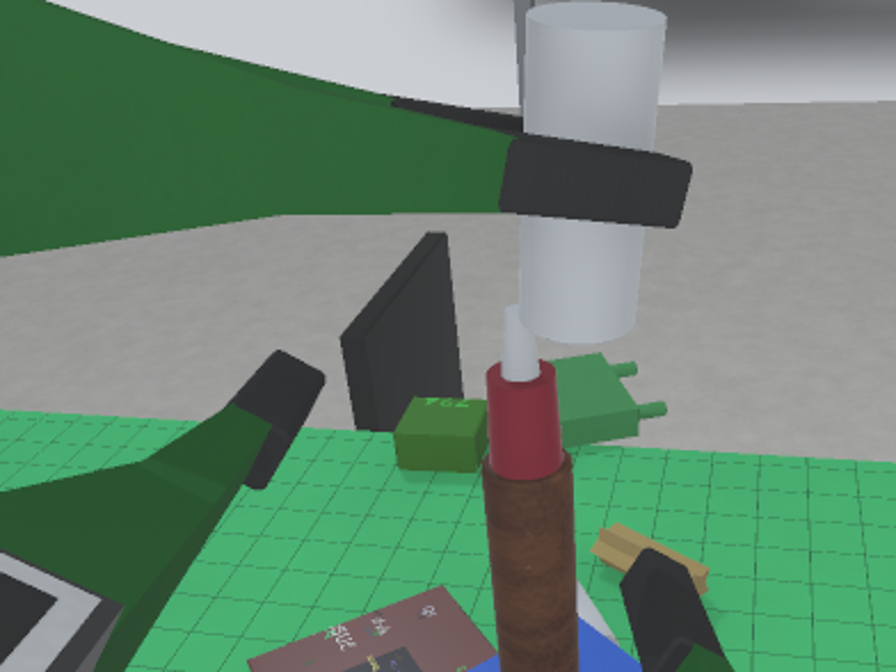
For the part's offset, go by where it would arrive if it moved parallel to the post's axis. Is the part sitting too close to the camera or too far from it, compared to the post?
Too close
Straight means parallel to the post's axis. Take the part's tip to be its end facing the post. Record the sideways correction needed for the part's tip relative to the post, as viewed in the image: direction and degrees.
Right, 5°
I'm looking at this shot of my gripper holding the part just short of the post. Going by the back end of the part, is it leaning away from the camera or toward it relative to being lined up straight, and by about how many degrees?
Toward the camera, 3°
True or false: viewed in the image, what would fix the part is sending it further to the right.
False
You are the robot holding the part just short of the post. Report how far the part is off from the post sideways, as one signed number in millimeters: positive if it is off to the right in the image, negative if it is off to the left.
+8.3 mm
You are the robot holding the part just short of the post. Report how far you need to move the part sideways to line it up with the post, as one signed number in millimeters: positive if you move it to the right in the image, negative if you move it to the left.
-8.3 mm
